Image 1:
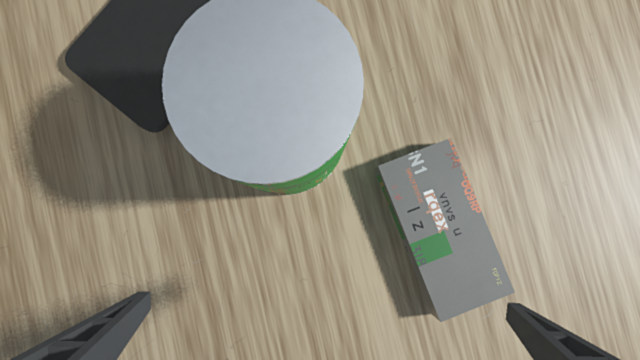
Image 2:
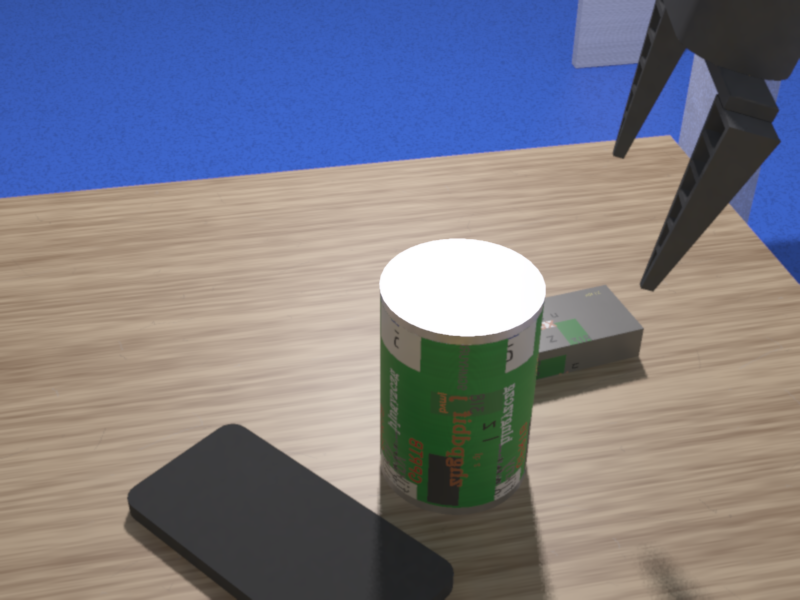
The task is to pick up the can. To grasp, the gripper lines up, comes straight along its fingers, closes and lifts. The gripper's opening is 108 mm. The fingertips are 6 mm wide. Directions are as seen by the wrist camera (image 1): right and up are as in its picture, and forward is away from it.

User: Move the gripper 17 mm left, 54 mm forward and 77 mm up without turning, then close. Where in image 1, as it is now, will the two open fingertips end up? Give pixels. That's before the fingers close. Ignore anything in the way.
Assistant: (158, 82) and (414, 91)

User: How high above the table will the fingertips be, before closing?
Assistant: 86 mm

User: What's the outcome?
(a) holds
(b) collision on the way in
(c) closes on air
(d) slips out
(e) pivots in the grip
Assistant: a

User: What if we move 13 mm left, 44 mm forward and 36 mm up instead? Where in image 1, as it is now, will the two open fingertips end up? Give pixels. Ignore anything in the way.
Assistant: (158, 180) and (428, 188)

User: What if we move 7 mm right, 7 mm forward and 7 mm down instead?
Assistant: (179, 316) and (518, 326)
